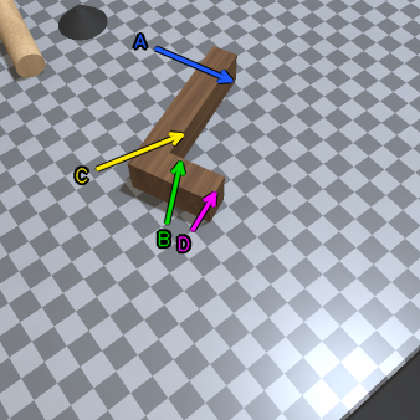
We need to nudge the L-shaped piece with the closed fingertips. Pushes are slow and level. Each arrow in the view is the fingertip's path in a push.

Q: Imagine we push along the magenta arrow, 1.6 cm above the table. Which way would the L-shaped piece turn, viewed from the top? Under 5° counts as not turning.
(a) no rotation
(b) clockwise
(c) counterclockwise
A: c
